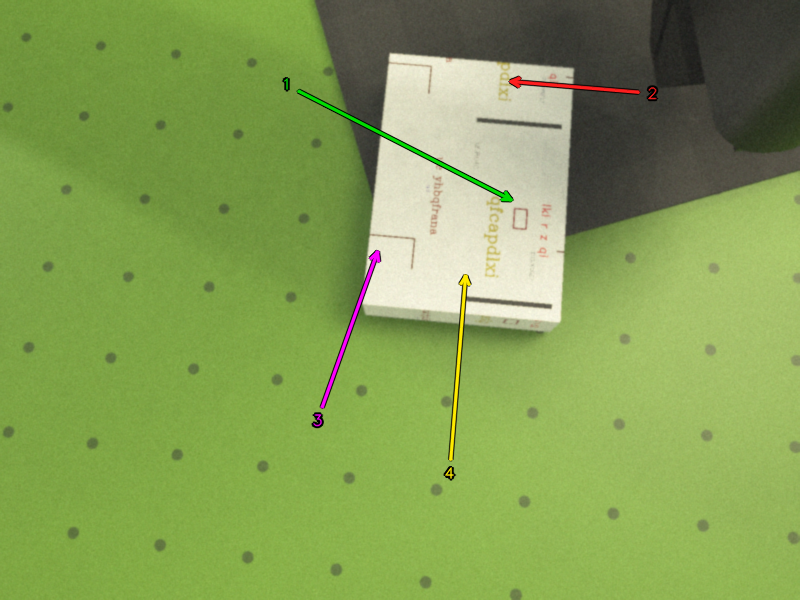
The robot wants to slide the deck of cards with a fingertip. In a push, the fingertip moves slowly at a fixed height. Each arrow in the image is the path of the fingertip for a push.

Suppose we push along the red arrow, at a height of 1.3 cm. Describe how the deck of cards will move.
It slides, and turns counterclockwise by about 25° (seen from above).
